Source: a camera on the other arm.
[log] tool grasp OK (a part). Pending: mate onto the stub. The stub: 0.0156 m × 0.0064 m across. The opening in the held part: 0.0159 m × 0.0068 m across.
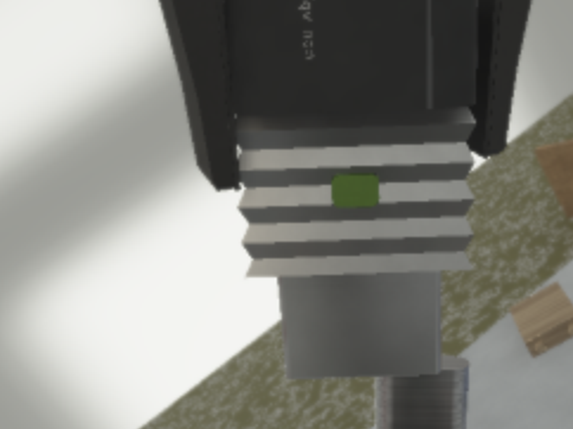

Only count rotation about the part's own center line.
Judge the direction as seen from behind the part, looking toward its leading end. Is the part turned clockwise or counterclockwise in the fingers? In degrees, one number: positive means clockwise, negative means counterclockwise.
21.6

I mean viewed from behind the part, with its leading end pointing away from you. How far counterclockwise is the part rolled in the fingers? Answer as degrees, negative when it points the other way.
-21.6
